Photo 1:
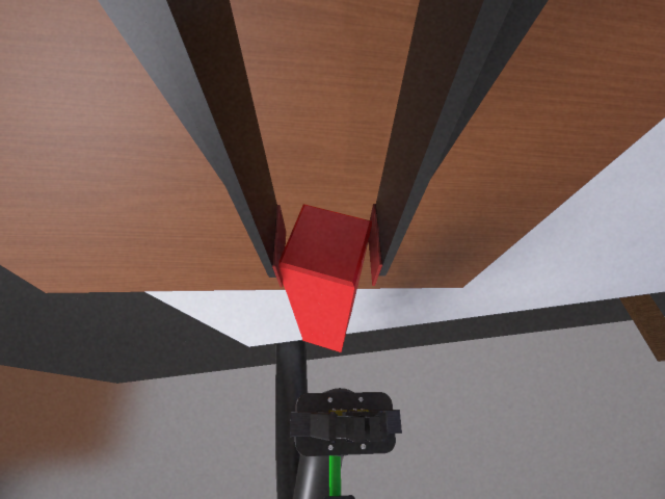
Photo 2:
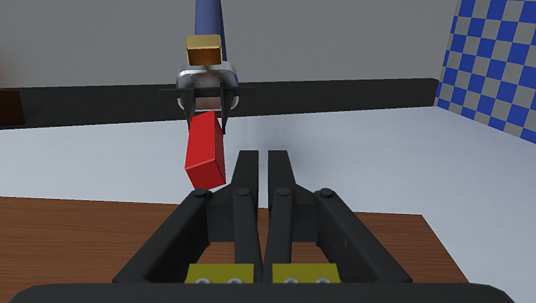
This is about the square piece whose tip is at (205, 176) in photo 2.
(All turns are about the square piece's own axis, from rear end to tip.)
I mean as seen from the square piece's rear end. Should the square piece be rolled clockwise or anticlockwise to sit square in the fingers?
anticlockwise
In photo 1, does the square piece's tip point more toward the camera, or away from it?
away
